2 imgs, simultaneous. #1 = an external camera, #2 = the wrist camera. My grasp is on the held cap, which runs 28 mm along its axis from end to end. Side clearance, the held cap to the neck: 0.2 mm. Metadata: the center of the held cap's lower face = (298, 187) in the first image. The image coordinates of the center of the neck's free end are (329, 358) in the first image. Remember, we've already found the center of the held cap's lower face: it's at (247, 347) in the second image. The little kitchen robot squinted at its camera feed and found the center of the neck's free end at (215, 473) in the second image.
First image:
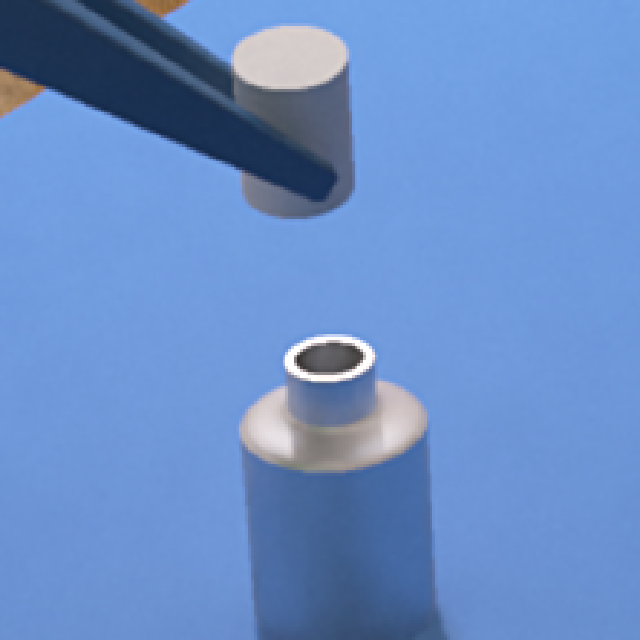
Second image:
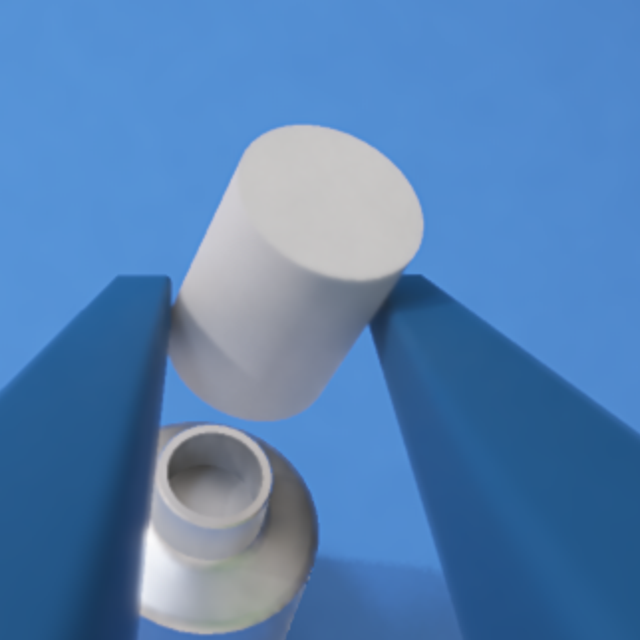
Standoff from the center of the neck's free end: 34.6 mm
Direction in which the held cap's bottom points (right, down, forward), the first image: [0.02, 0.83, 0.56]
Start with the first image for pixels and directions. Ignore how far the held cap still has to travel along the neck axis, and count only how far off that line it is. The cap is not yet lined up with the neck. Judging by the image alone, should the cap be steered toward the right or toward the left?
Toward the right
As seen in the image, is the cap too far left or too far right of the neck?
Too far left
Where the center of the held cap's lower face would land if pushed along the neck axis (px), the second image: (211, 495)
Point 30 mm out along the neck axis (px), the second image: (245, 347)
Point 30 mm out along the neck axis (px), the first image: (319, 209)
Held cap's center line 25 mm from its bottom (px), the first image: (290, 69)
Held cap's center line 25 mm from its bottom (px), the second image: (323, 214)
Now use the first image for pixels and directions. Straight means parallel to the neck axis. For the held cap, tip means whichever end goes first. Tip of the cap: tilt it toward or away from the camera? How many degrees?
Toward, 10°
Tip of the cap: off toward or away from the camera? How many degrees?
Away, 10°
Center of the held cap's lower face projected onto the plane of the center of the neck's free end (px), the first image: (310, 359)
